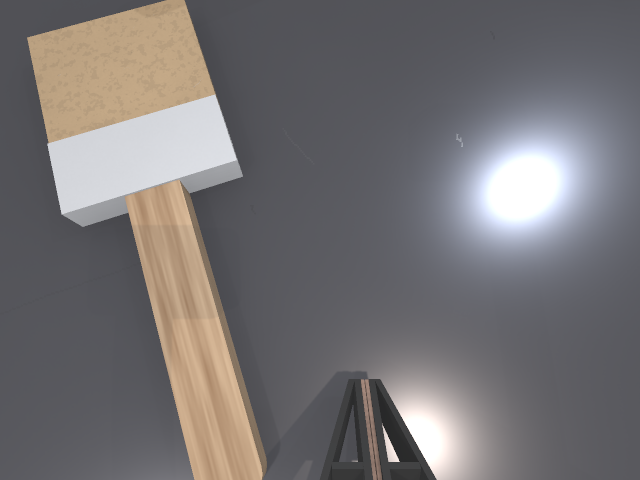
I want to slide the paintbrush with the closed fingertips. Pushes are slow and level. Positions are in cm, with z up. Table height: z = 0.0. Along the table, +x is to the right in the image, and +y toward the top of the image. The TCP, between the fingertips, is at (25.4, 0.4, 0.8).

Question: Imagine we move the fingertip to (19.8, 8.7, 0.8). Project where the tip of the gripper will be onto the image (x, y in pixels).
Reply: (194, 137)

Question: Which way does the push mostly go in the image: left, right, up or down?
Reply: up

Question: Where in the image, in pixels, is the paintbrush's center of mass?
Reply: (153, 177)

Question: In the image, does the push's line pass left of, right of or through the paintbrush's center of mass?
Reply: Right of it

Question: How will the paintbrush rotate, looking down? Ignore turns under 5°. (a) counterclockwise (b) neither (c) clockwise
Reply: a

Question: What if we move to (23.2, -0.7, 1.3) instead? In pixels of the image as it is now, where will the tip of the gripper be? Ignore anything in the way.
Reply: (285, 436)

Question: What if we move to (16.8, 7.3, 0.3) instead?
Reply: (108, 179)

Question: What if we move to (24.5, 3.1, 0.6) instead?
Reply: (331, 300)
